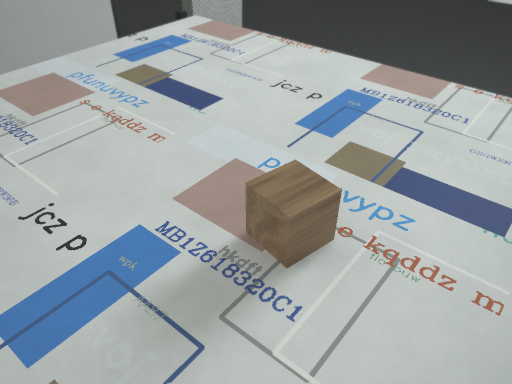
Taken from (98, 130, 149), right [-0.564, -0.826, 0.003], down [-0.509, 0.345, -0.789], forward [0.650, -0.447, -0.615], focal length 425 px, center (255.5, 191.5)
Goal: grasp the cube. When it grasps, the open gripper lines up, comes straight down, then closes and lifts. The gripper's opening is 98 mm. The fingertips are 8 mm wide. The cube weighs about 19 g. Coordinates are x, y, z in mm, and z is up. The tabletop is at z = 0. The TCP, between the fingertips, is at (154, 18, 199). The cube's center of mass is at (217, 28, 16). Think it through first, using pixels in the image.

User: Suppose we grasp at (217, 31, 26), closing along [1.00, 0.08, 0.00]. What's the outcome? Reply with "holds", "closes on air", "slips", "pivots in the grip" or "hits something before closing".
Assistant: Open fingertips: (224, 152) and (369, 257)
Their height above the table: 26 mm
Way in: clear.
The fingers overlap it by 5 mm from their tips.
Width at the pads: 30 mm
Once gripped, the pads press on it head-on.
Weight: about 19 g
Center of mass: (291, 212), 4 mm horizontally from the middle of where it's gripped
The pads can hold that.
Answer: holds
